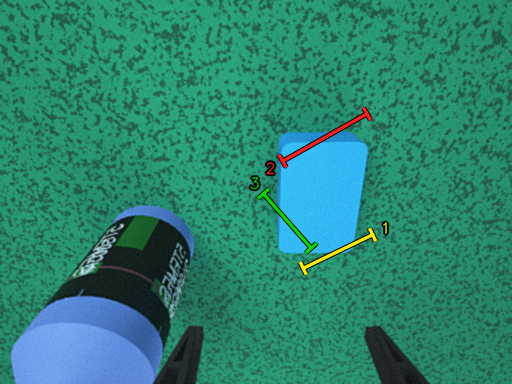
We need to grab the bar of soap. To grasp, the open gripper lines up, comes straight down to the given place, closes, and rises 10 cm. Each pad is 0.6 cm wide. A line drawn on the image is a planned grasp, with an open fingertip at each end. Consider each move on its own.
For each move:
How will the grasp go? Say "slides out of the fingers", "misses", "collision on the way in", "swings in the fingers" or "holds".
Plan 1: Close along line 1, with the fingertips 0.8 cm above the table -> misses
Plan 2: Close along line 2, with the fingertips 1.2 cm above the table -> collision on the way in
